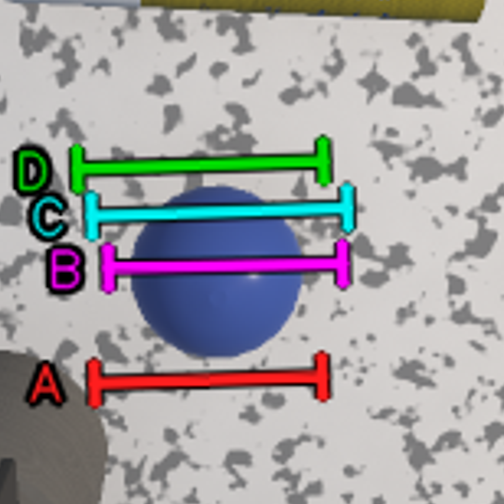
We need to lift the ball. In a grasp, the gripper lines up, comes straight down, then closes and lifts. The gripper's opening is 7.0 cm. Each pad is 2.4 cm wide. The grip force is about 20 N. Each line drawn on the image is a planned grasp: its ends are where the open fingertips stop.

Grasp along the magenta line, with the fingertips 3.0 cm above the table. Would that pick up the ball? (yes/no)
yes
